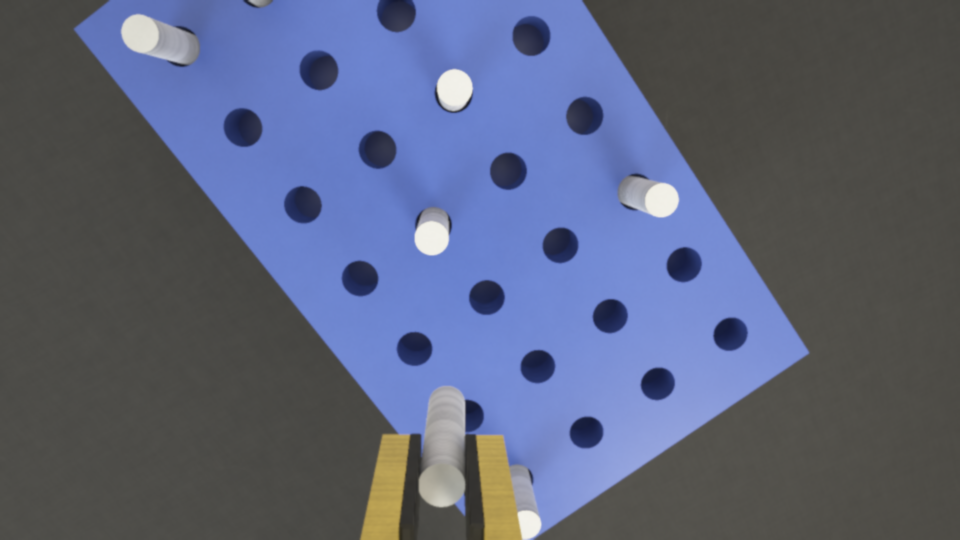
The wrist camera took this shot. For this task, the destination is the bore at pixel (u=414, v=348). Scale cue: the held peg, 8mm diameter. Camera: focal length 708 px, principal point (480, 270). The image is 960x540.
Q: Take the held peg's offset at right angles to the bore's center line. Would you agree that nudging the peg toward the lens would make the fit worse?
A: Yes
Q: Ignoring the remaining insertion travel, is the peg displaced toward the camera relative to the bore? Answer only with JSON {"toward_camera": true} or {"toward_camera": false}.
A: {"toward_camera": true}
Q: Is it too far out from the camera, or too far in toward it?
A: Too far in toward the camera, 1.0 mm.
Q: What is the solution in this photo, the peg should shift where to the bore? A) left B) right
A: A
